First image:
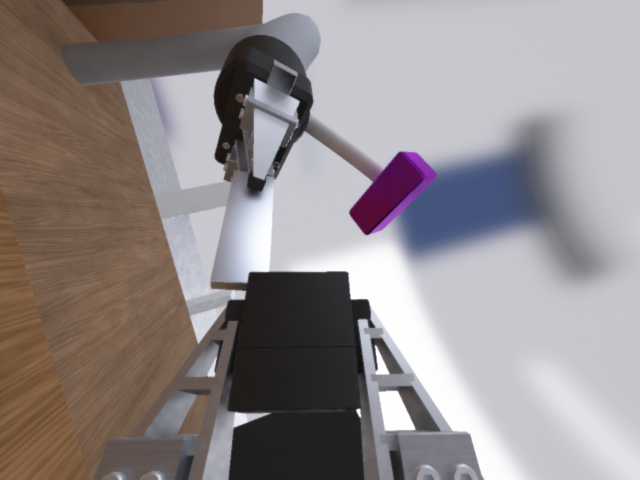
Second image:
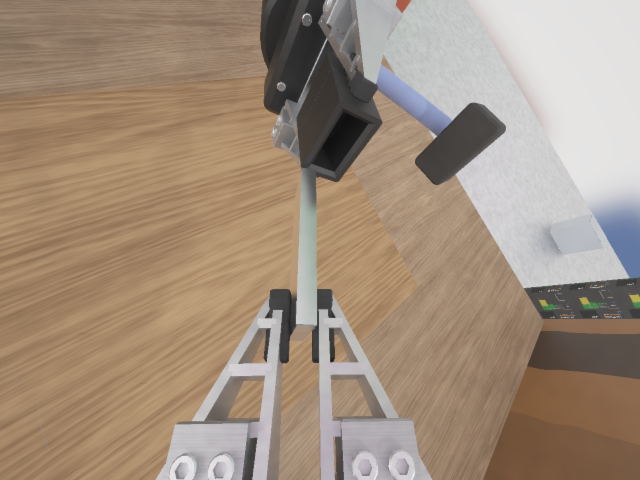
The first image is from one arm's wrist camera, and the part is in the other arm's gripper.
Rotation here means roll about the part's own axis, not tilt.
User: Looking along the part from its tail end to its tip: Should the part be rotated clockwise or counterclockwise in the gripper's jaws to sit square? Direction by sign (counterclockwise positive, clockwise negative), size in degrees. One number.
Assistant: 12.4

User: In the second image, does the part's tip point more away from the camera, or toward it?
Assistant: Away

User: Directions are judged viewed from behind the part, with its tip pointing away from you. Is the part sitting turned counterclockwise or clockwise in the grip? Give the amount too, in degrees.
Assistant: 12.4° clockwise
